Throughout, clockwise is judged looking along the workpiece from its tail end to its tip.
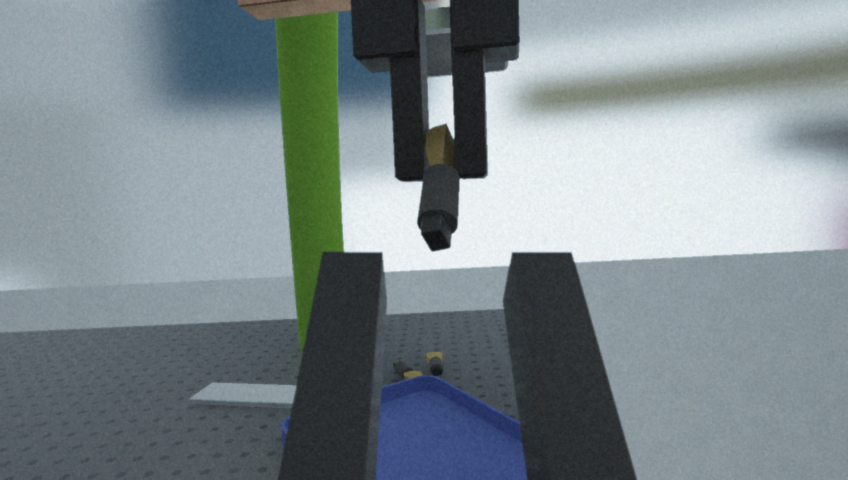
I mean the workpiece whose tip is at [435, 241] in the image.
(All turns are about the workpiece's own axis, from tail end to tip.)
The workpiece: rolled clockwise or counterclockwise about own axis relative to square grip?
Clockwise
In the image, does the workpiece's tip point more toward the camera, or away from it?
Toward
